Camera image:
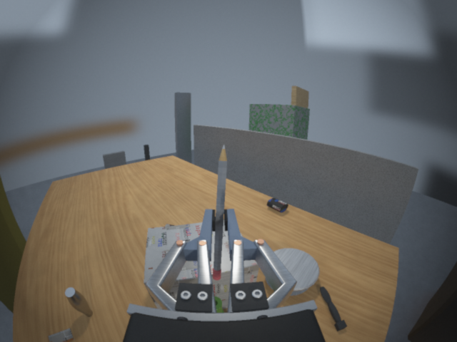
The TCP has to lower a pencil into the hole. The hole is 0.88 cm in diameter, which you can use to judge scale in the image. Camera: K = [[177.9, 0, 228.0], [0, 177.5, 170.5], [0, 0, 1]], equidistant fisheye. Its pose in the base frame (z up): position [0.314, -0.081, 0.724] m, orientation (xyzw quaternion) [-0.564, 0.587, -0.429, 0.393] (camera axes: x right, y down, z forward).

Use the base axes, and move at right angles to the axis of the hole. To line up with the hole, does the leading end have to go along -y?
no

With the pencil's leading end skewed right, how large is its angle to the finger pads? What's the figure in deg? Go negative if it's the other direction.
-4

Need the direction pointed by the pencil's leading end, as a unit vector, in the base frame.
[-0.29, 0.06, -0.96]

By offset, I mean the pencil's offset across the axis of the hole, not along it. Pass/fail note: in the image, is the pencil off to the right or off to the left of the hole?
Off to the right

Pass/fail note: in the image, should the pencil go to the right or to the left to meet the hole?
To the left

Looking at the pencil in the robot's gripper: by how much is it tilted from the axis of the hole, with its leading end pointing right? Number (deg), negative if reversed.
-4

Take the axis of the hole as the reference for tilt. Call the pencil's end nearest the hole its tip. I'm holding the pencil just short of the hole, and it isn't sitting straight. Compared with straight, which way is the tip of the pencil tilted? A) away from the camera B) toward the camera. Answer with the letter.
B

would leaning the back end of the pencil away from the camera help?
no

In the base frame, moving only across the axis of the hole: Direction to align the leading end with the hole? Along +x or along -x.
-x

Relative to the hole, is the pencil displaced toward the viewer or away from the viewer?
Away from the viewer
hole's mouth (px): (213, 302)
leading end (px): (216, 278)
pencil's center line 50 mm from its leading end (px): (218, 234)
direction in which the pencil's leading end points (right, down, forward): [-0.06, 1.00, 0.03]
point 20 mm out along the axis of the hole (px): (212, 293)
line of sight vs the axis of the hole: 29°
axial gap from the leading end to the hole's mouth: 16.3 mm
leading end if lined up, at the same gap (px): (212, 295)
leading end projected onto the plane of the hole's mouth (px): (217, 287)
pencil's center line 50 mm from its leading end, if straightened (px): (215, 243)
